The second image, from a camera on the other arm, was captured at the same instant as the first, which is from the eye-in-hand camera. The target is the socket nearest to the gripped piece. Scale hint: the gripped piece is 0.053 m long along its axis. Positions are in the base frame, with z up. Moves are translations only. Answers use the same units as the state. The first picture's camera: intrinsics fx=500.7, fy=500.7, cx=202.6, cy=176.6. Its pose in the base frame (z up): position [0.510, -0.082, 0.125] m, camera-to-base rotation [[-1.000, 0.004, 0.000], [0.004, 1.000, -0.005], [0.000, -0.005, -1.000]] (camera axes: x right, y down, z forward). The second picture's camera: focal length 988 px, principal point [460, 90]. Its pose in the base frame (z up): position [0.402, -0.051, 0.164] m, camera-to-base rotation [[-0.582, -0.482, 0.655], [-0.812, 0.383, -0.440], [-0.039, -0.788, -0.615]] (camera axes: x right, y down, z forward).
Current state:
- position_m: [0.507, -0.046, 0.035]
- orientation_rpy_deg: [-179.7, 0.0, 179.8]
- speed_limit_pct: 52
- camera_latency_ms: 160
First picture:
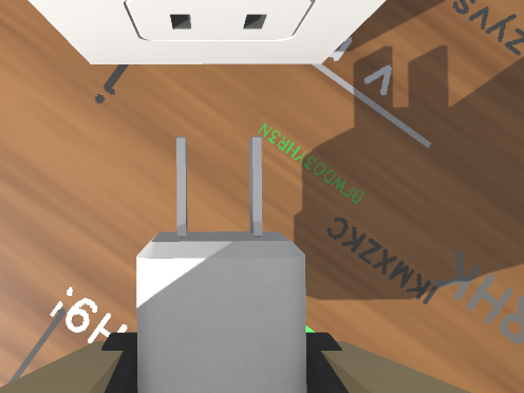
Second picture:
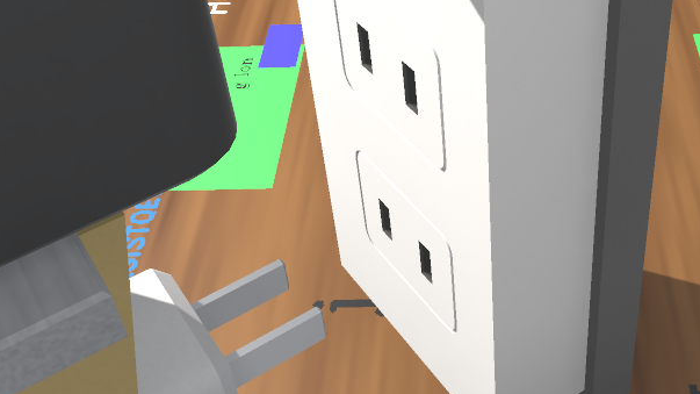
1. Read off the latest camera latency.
160 ms
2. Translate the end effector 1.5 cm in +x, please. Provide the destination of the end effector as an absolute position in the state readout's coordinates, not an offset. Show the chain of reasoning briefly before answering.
Now at [0.507, -0.046, 0.035]
Move by [0.015, 0.000, 0.000]
x: 0.507 + 0.015 = 0.522
y: -0.046 + 0.000 = -0.046
z: 0.035 + 0.000 = 0.035
=> [0.522, -0.046, 0.035]
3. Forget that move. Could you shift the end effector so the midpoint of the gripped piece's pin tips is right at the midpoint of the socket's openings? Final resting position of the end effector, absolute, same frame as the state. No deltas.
[0.507, -0.066, 0.035]
